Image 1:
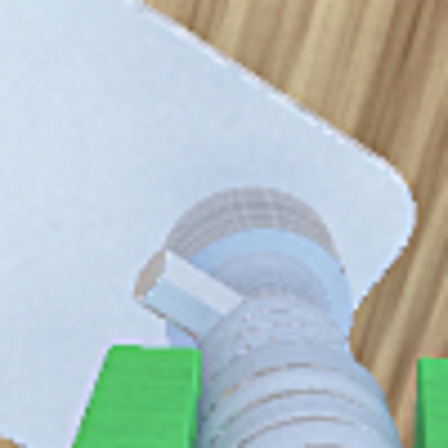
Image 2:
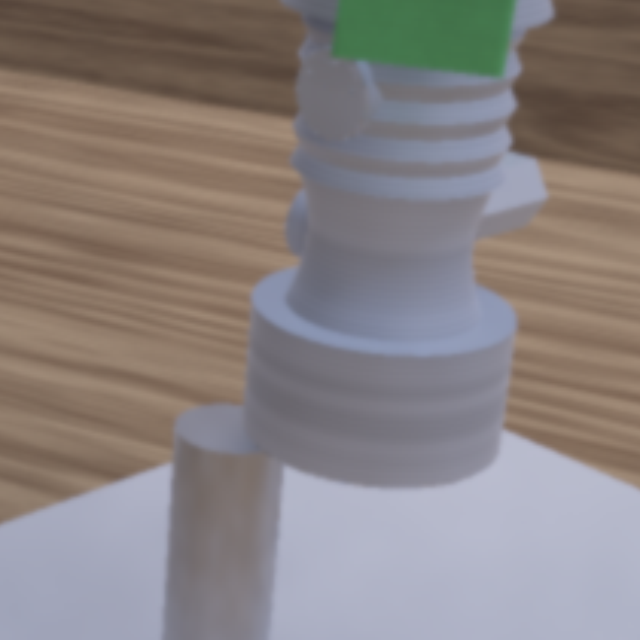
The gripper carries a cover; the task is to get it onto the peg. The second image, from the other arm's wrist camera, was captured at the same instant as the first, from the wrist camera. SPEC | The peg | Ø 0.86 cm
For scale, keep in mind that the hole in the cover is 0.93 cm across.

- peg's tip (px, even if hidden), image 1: (245, 349)
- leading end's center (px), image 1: (247, 267)
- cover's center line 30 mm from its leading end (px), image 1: (285, 419)
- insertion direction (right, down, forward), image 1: [-0.13, -0.32, 0.94]
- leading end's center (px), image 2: (369, 433)
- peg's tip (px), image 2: (230, 428)
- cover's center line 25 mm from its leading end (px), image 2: (402, 111)
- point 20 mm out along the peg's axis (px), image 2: (248, 182)
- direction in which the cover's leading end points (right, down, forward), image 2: [-0.02, 0.94, 0.35]
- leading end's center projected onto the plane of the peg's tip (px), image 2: (367, 447)
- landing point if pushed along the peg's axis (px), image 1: (246, 262)
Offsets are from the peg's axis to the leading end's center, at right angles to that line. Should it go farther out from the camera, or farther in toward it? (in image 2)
Farther out from the camera, 0.9 mm.
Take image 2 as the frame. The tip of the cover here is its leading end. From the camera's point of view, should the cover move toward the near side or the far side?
Toward the far side.
